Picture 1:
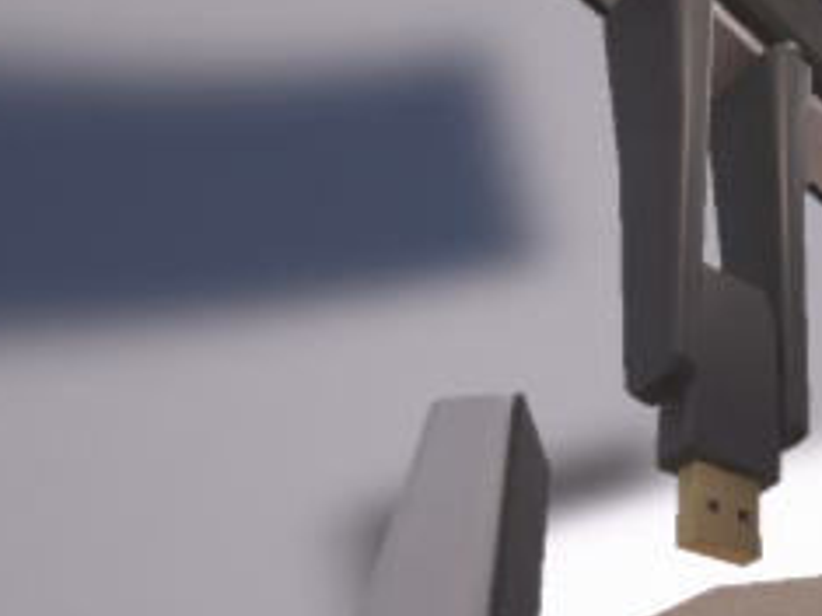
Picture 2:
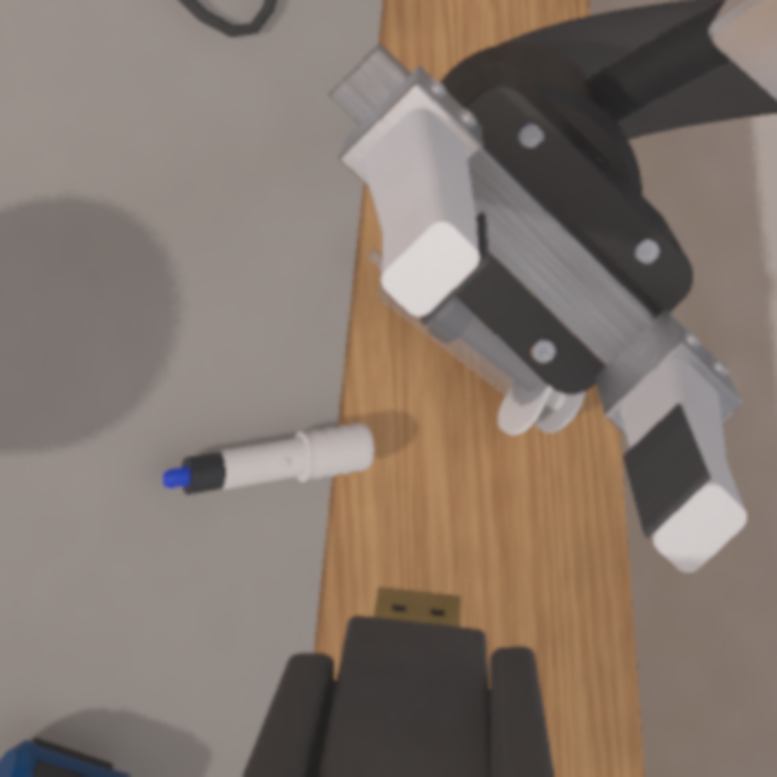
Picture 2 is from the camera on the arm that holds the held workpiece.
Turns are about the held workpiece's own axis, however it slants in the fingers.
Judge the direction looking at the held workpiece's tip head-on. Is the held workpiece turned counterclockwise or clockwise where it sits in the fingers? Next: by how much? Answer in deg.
9° counterclockwise
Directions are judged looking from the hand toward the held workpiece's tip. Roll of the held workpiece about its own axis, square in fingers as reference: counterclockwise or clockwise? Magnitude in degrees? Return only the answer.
9° clockwise
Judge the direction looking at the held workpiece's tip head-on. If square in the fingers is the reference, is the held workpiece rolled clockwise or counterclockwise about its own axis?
counterclockwise
